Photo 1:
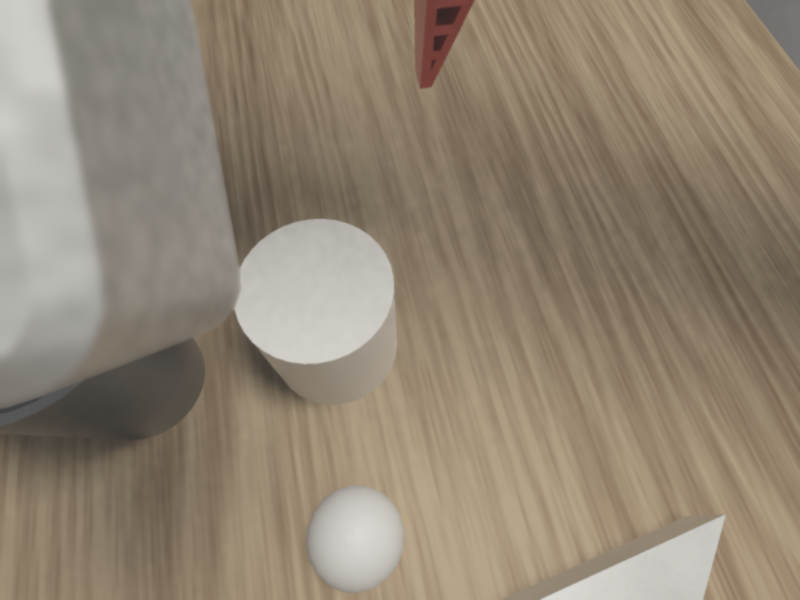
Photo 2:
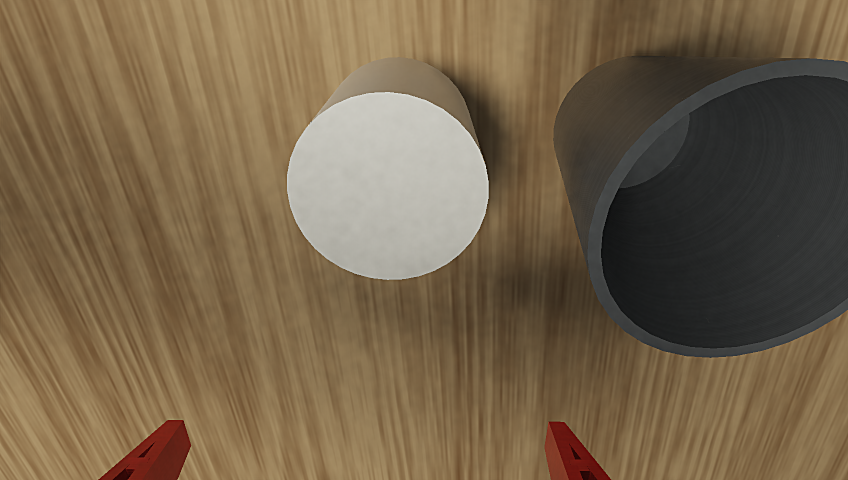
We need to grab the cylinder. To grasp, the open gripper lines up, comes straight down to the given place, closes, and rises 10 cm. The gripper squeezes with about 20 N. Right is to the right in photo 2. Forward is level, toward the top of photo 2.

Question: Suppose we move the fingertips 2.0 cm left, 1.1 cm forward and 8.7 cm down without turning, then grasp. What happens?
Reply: A finger hits the cylinder on the way in.

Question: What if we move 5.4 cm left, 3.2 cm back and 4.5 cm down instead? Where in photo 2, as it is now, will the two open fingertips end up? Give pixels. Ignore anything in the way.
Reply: (109, 393) and (357, 394)

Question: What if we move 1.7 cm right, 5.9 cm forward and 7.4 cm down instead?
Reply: (296, 116) and (571, 117)

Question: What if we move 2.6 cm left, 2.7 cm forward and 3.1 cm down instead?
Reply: (117, 273) and (438, 275)
